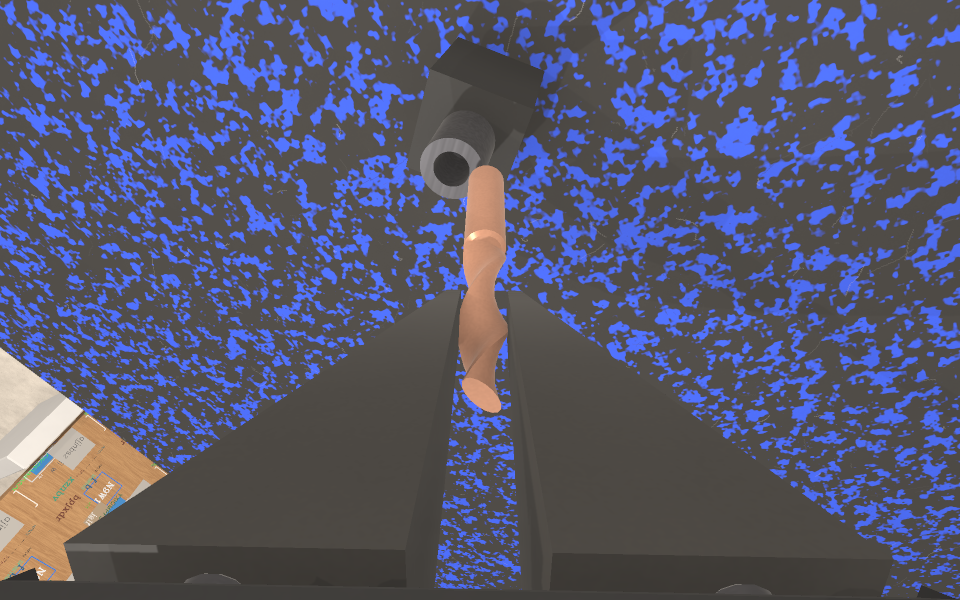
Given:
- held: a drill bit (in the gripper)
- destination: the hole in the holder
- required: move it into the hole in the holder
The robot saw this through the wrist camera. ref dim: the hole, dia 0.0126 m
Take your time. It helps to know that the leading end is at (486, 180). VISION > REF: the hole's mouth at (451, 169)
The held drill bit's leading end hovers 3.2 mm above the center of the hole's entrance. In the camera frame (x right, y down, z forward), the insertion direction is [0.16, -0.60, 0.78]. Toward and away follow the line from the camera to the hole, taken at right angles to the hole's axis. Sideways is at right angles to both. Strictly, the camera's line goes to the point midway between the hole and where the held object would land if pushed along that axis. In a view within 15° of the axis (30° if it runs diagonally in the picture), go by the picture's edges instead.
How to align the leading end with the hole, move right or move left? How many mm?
left, 12.0 mm
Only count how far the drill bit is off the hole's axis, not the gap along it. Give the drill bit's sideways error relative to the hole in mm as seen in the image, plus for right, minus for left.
+12.0 mm
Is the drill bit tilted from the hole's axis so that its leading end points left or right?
left
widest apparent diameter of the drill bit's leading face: 28 px
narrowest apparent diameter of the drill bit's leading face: 26 px
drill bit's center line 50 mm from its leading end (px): (484, 265)
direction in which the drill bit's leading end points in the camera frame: [0.01, -0.62, 0.79]
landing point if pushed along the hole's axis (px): (487, 176)
